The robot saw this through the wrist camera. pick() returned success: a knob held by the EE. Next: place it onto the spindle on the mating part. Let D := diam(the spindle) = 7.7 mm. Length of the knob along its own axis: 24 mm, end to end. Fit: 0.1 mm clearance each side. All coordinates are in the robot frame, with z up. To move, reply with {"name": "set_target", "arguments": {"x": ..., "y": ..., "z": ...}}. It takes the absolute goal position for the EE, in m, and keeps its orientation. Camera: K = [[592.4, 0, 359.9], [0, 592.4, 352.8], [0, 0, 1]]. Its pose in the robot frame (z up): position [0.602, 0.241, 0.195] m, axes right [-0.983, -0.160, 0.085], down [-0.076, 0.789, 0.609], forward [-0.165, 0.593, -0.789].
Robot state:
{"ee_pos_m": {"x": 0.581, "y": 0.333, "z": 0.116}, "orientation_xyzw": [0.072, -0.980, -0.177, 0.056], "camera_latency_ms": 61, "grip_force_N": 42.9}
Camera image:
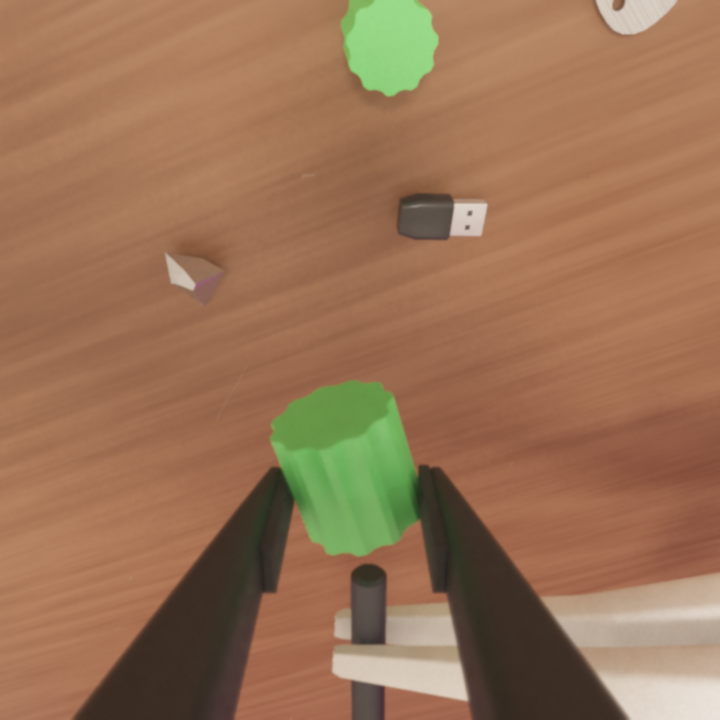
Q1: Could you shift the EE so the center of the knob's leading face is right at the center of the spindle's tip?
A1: {"name": "set_target", "arguments": {"x": 0.579, "y": 0.346, "z": 0.121}}

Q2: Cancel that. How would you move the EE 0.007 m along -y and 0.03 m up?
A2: {"name": "set_target", "arguments": {"x": 0.581, "y": 0.326, "z": 0.146}}

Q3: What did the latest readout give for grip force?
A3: 42.9 N
